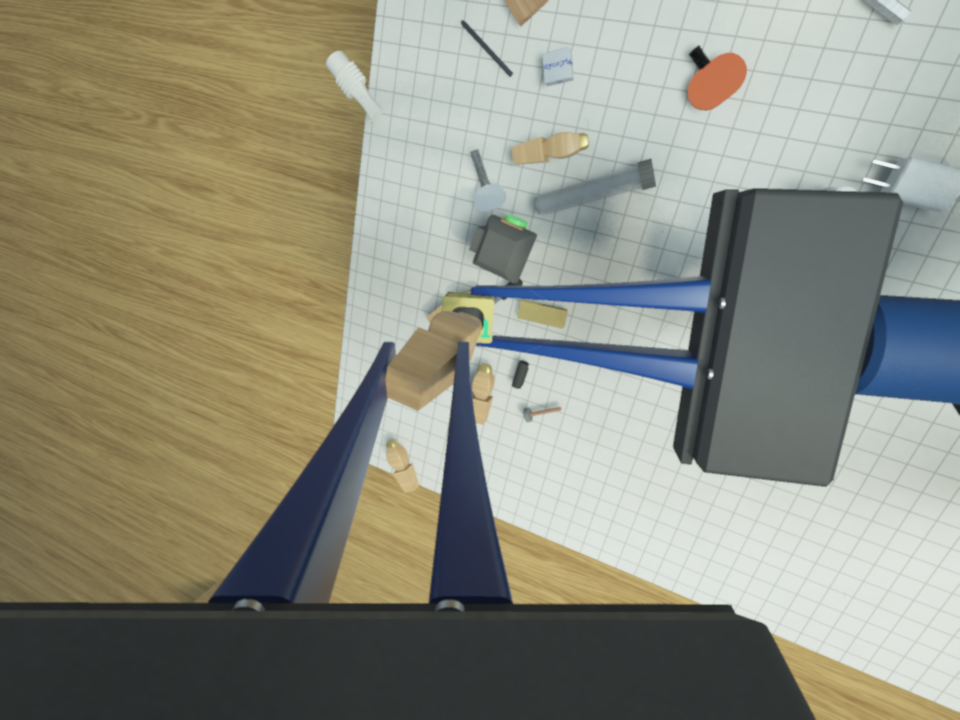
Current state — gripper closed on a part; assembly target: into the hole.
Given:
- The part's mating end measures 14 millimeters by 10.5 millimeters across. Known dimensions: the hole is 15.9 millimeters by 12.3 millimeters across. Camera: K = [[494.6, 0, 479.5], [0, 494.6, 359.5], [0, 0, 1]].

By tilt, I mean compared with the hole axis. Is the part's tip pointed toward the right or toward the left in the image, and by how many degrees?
Toward the right, 18°
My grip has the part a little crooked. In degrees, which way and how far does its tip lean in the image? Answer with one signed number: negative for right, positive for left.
-18°
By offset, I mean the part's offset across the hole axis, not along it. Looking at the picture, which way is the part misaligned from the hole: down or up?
Up
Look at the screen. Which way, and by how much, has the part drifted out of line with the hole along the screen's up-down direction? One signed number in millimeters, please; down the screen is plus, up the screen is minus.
-2 mm
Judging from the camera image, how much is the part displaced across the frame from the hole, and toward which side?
2 mm toward the right
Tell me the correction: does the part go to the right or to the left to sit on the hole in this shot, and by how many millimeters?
To the left, 2 millimeters
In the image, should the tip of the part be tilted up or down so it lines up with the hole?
down
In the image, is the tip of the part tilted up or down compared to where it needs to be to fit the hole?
up
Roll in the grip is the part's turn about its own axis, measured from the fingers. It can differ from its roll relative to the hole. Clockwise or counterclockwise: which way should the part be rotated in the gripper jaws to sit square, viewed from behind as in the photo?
Counterclockwise
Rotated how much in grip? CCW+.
-16°
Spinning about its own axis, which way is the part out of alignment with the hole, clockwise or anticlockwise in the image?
It's out clockwise.
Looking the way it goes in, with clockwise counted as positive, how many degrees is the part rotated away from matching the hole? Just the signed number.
+14
